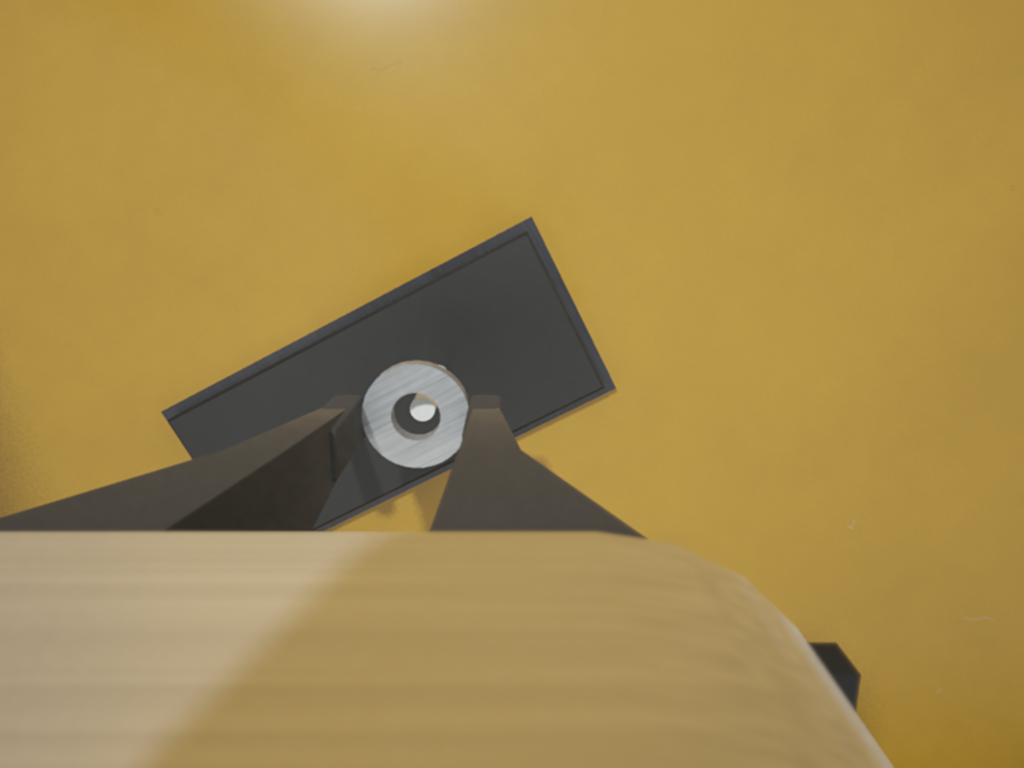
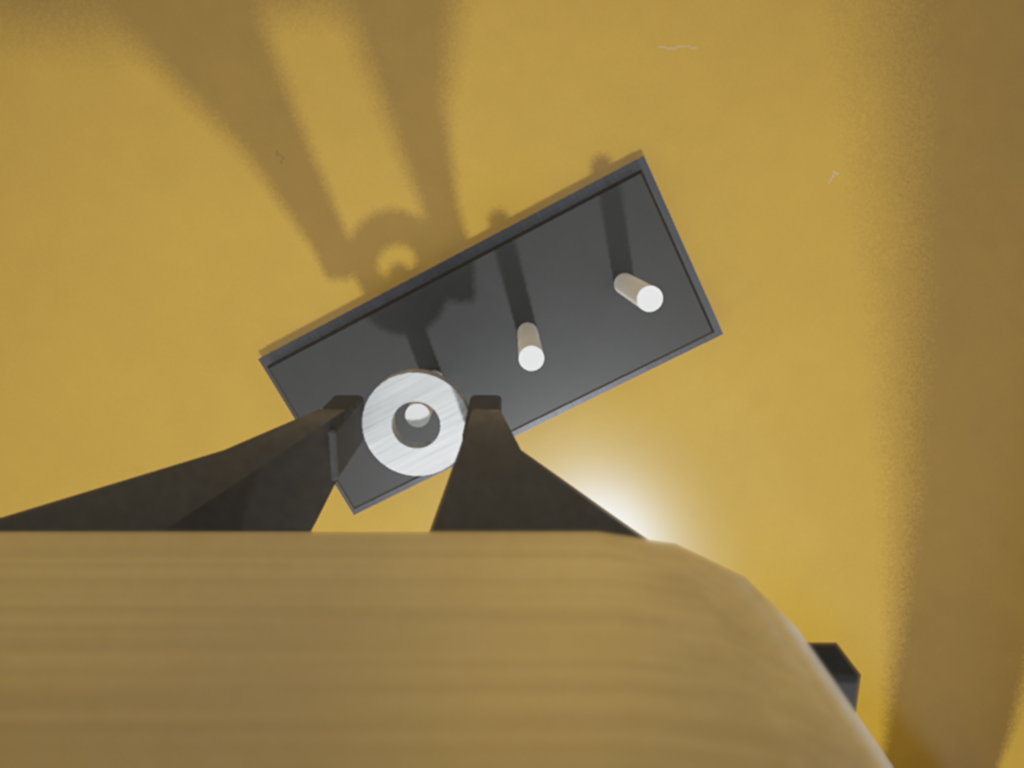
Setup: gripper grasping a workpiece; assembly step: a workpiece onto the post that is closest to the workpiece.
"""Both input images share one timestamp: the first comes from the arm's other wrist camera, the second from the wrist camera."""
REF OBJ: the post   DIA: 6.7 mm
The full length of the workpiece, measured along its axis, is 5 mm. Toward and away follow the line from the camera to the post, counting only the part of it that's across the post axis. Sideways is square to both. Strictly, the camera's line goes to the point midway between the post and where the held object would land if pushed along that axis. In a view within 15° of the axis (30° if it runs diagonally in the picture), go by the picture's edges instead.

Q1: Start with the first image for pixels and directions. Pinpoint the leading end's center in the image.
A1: [418, 411]

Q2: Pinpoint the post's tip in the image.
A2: [422, 409]

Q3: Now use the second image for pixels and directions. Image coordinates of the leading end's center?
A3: [418, 419]

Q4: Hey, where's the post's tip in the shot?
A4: [417, 415]

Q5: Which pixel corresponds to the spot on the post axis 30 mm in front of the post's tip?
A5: [400, 451]

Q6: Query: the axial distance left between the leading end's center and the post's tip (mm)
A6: 3.3

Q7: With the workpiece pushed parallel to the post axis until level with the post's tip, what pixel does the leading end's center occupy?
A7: [420, 416]

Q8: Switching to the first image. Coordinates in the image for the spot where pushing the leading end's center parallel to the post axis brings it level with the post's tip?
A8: [419, 408]

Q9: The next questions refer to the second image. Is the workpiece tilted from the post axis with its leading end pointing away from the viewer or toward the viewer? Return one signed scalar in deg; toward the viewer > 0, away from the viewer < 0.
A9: 0

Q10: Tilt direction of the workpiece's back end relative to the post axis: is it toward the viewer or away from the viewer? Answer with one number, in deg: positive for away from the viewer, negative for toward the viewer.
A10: 0
